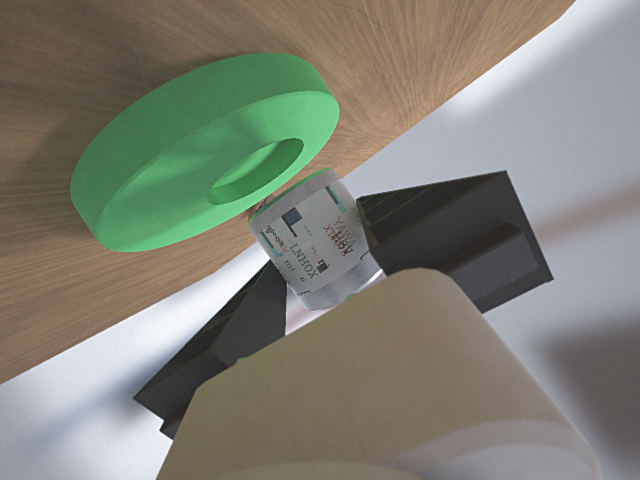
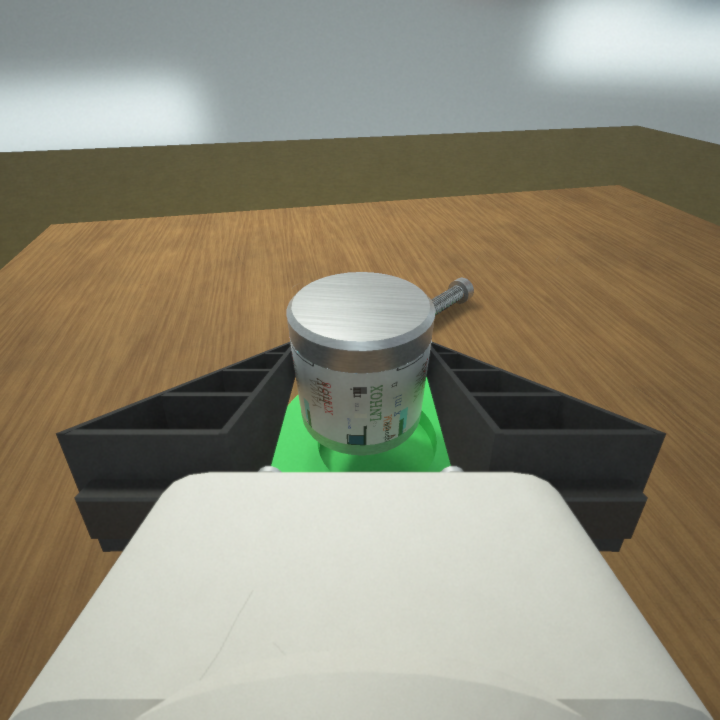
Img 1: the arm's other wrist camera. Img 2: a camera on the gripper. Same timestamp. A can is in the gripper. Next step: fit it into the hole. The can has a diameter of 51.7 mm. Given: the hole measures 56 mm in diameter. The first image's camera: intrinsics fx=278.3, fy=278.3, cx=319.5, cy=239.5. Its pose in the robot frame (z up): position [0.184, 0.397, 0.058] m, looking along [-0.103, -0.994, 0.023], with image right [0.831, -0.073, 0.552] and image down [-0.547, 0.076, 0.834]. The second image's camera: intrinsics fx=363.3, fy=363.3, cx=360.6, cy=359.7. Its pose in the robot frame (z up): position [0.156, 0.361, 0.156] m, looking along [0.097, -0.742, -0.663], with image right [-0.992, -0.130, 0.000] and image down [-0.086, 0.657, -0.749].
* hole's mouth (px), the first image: [257, 174]
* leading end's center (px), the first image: [289, 195]
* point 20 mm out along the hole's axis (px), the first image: [279, 206]
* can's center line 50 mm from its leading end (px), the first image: [344, 276]
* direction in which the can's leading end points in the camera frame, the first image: [-0.56, -0.82, -0.08]
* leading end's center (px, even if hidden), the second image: [361, 409]
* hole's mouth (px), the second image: [376, 435]
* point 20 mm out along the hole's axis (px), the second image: [378, 407]
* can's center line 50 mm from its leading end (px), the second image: [360, 311]
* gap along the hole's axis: 18.1 mm
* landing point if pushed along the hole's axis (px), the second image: [361, 434]
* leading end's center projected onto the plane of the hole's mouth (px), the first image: [269, 165]
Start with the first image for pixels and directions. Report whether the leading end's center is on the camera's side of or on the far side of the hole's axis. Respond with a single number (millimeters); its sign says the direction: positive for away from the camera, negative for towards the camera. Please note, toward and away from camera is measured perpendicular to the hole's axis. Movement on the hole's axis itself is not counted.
-1.4
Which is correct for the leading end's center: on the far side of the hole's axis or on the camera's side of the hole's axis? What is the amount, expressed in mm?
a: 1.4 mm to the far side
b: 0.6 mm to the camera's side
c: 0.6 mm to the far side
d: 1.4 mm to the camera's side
d
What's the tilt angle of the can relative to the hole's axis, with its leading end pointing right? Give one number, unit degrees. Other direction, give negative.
-1
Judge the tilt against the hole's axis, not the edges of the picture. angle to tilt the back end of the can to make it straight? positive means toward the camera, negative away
+3°
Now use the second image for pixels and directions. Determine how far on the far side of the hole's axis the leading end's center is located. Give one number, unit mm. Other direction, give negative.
0.3
